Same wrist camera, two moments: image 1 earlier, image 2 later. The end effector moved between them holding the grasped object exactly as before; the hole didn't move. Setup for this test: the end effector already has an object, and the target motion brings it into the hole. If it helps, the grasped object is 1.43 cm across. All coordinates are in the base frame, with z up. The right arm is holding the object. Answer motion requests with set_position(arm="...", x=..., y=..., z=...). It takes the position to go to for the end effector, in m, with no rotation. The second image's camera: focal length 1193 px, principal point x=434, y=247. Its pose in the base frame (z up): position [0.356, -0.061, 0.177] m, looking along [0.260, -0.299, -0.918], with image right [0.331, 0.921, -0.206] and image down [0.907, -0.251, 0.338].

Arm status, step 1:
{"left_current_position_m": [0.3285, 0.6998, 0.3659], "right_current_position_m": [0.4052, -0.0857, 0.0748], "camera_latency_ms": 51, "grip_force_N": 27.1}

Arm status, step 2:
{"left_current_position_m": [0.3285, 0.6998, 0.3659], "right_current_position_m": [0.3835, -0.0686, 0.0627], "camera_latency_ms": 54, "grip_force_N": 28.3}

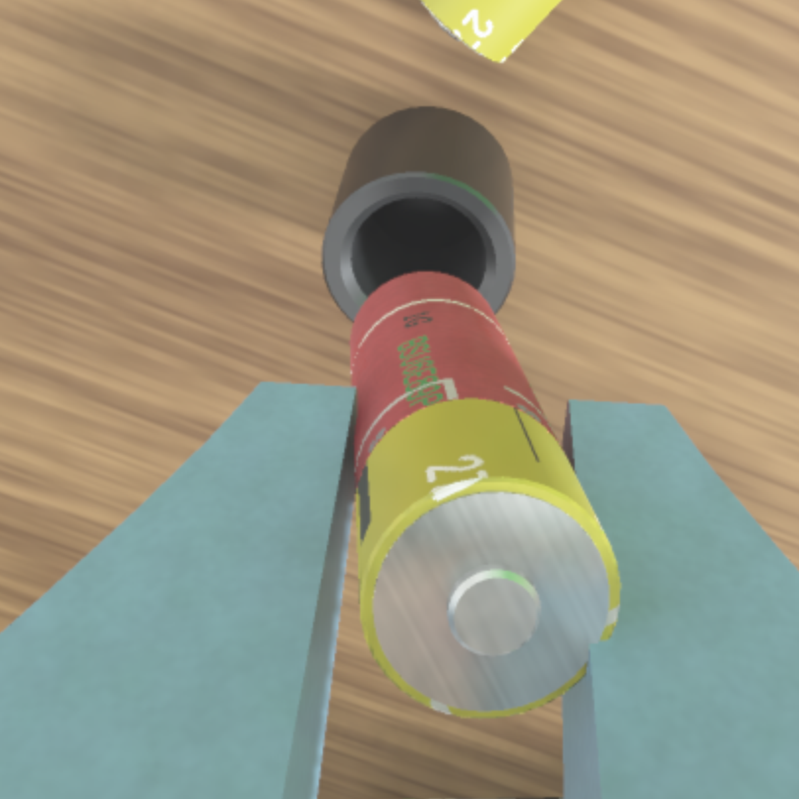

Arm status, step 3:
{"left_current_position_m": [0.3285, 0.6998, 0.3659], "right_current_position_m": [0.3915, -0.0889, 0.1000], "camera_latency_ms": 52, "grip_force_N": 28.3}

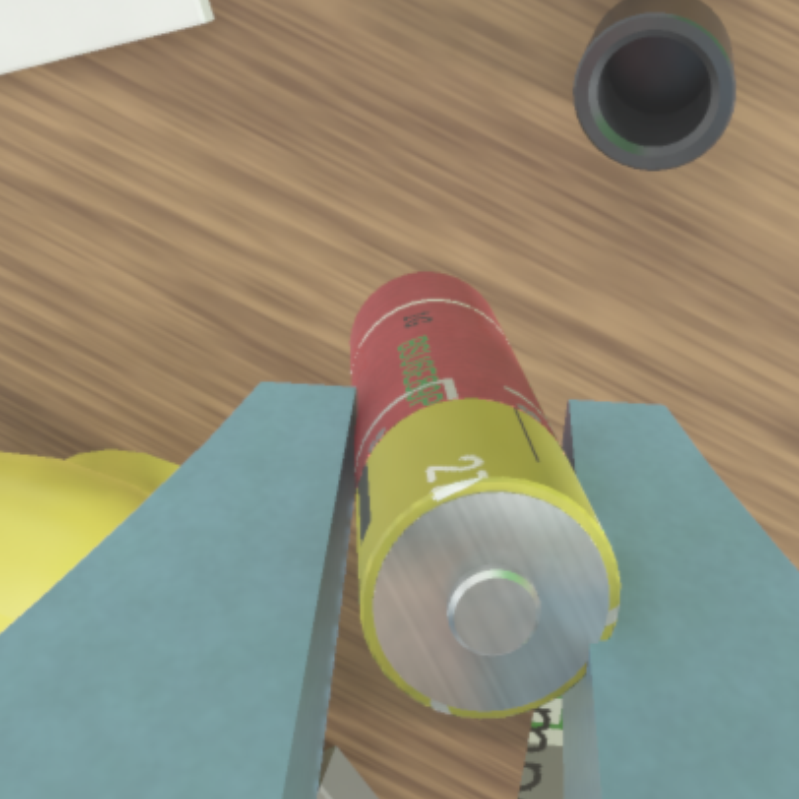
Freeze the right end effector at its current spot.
set_position(arm="right", x=0.3915, y=-0.0889, z=0.1000)
